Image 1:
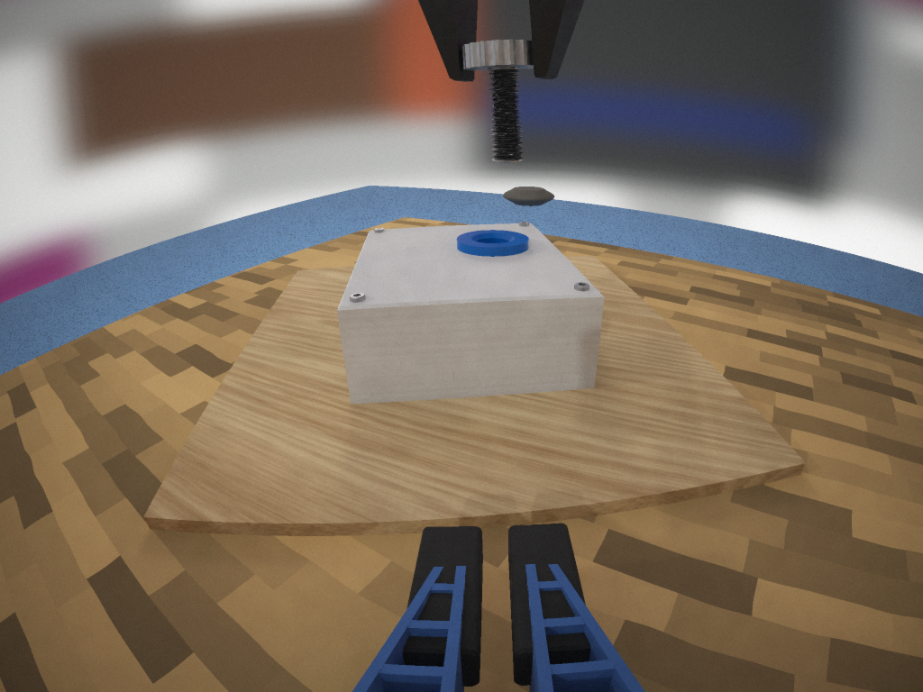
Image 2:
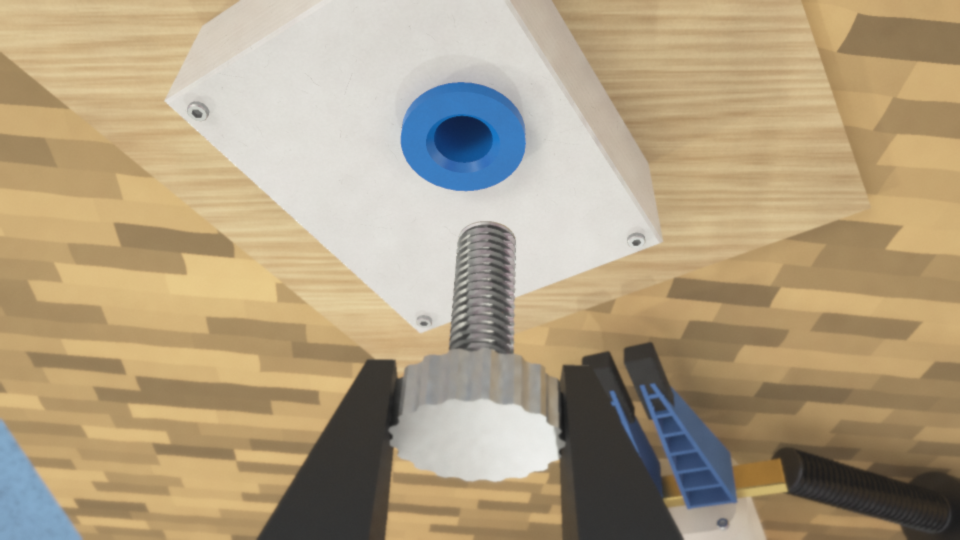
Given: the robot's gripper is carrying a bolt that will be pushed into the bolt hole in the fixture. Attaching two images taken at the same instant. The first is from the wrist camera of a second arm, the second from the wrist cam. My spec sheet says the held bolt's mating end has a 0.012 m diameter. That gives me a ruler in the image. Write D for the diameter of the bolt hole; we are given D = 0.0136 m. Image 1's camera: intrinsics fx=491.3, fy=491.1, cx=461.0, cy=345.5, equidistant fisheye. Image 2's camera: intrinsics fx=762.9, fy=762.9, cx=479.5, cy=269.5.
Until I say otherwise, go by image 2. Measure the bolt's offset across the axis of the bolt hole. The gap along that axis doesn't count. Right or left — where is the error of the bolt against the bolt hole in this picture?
Right
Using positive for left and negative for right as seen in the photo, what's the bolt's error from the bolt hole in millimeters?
-6 mm
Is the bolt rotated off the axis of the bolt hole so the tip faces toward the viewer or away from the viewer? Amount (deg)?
2.4° toward
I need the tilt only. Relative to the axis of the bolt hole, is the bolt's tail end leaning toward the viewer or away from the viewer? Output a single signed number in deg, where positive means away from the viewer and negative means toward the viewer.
2.4
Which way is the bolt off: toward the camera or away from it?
Toward the camera, 1 mm.
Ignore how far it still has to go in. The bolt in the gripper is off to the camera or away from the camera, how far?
To the camera, 1 mm.
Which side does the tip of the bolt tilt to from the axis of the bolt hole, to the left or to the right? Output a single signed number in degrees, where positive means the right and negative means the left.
1.1
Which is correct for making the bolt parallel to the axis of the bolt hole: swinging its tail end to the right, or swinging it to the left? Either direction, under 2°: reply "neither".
neither
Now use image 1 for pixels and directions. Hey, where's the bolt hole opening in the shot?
[492, 238]
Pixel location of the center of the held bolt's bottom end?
[507, 160]
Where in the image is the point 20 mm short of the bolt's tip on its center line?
[505, 108]
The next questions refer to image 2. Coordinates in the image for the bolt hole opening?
[463, 144]
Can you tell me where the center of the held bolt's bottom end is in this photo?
[487, 239]
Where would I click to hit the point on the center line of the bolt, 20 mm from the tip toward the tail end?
[482, 320]
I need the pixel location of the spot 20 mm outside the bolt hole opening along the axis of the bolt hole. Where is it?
[459, 204]
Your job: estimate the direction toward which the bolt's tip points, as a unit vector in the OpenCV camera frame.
[0.04, -0.77, 0.64]
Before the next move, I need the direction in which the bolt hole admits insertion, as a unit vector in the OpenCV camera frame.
[0.02, -0.74, 0.67]
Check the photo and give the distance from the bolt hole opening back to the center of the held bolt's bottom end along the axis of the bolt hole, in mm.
31
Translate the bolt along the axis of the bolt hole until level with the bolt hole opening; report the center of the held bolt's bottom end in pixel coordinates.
[489, 142]
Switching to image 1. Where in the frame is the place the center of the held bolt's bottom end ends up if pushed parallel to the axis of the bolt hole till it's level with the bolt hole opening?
[507, 239]
